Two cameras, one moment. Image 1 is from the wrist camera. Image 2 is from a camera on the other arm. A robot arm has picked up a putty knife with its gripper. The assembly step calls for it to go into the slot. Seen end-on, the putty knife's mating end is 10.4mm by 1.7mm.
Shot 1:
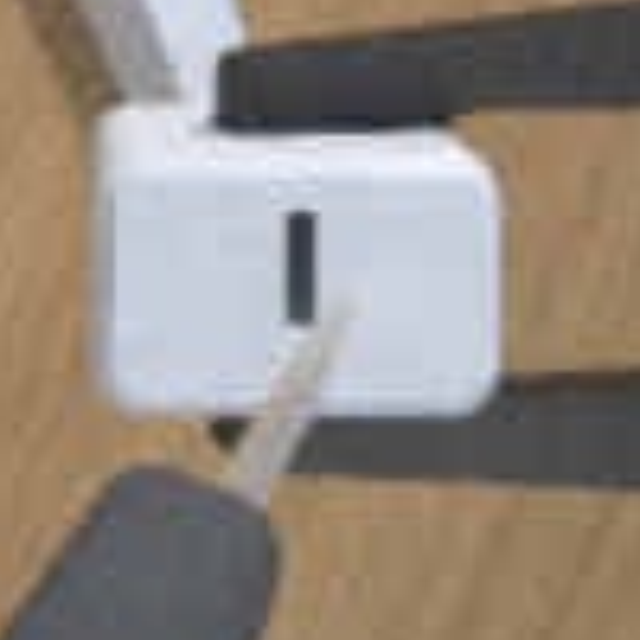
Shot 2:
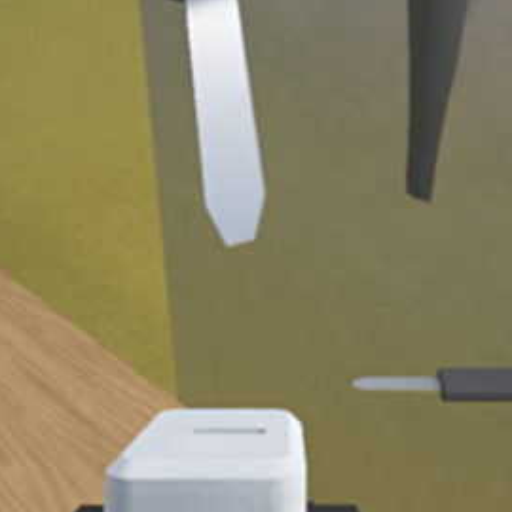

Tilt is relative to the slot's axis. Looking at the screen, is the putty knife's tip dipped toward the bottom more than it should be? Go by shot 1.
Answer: No

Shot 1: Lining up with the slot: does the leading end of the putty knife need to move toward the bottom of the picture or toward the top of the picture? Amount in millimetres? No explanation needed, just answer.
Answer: 1.6 mm down

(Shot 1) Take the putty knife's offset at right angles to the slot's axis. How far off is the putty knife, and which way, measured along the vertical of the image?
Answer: 1.6 mm toward the top

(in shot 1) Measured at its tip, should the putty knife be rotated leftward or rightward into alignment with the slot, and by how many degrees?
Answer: Leftward, 18.2°

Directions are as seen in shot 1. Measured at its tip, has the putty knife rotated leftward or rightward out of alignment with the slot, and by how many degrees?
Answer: Rightward, 18.2°

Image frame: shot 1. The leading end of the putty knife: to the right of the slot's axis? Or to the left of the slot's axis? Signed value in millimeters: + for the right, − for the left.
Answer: 0.9

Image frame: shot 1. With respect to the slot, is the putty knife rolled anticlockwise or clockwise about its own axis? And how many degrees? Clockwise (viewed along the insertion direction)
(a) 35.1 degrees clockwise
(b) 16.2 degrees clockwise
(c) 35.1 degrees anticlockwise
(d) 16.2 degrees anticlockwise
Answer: b

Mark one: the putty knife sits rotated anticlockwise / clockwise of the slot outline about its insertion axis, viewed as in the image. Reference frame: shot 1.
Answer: clockwise
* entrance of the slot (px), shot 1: [300, 270]
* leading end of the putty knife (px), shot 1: [343, 319]
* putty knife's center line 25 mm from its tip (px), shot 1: [281, 424]
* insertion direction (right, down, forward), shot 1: [0.00, -0.01, 1.00]
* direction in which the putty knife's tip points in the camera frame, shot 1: [0.31, -0.15, 0.94]
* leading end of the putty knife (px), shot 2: [240, 242]
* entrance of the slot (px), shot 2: [228, 430]
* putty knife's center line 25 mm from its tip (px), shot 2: [225, 117]
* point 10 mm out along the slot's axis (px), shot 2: [229, 366]
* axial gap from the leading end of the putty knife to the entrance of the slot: 30.2 mm
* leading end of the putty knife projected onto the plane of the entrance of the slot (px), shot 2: [238, 431]
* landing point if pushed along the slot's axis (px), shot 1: [309, 254]

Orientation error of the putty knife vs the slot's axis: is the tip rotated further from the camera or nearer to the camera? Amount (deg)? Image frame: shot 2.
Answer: 18.9 degrees nearer

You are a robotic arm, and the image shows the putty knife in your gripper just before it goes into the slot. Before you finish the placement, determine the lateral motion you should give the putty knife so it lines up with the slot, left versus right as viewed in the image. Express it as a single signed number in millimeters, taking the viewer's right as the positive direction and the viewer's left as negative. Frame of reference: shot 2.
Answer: -1.5 mm

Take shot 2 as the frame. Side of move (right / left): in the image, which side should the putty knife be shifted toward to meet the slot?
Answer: Left
